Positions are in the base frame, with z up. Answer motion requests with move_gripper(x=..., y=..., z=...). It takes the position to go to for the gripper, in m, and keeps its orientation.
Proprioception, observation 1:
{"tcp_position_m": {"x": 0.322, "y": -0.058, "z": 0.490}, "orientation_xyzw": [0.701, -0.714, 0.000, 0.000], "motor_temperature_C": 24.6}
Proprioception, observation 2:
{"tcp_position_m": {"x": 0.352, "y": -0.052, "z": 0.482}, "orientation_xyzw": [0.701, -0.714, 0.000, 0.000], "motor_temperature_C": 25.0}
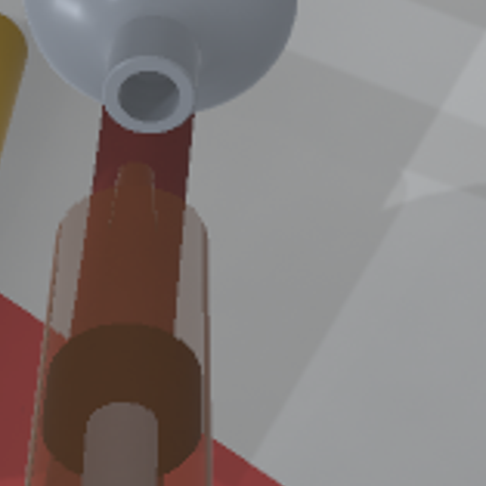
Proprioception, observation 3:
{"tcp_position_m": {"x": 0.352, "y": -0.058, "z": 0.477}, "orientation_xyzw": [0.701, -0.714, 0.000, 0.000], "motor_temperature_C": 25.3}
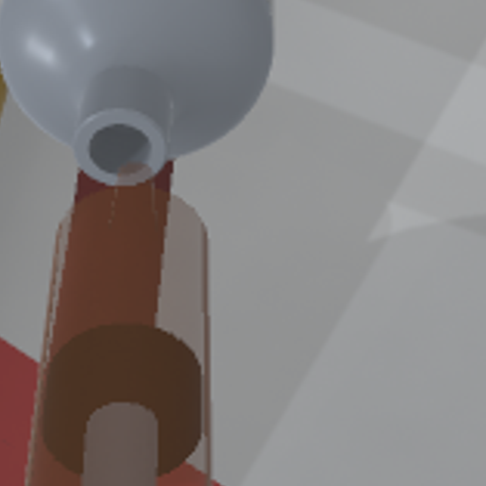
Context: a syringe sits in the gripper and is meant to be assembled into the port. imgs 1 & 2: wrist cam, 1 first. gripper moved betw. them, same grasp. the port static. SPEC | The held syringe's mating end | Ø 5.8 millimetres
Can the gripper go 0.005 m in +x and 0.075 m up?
move_gripper(x=0.357, y=-0.058, z=0.552)
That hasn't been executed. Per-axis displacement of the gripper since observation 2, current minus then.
{"x": 0.000, "y": -0.006, "z": -0.005}
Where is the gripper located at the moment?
{"x": 0.352, "y": -0.058, "z": 0.477}
